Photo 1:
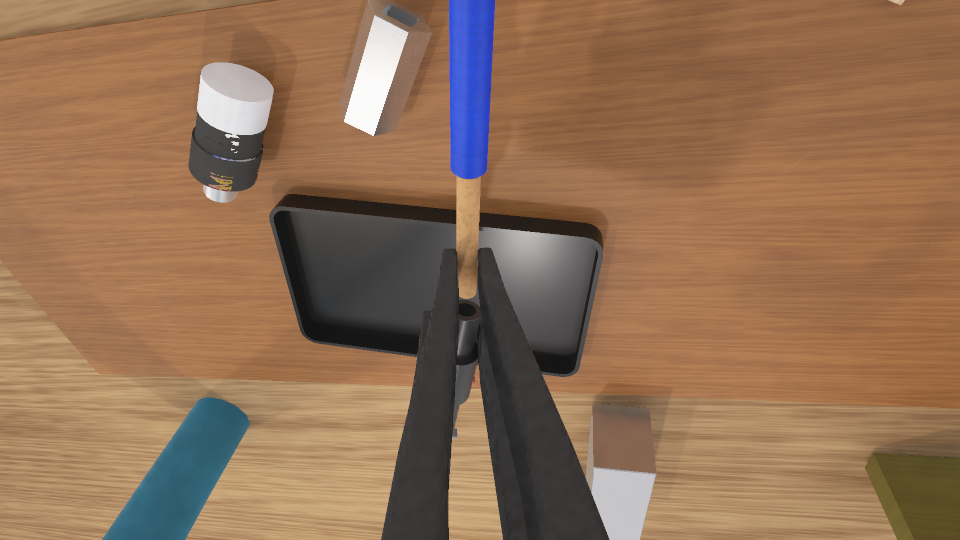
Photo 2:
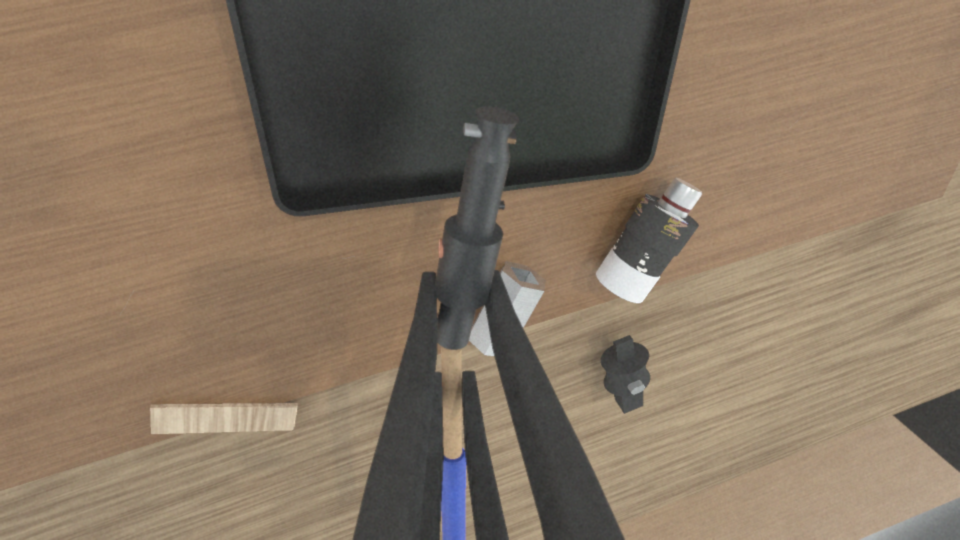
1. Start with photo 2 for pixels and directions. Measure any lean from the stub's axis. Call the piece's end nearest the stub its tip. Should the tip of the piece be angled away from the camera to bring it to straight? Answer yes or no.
no
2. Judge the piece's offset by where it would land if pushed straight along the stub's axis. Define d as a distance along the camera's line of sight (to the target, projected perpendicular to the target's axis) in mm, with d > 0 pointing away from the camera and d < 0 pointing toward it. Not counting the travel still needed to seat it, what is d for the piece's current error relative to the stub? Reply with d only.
-3.0
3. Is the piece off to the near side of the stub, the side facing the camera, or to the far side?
near
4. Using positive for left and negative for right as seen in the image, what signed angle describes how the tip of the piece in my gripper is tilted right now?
9°
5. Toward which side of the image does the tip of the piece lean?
Left
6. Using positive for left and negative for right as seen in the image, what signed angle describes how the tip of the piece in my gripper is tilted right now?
9°
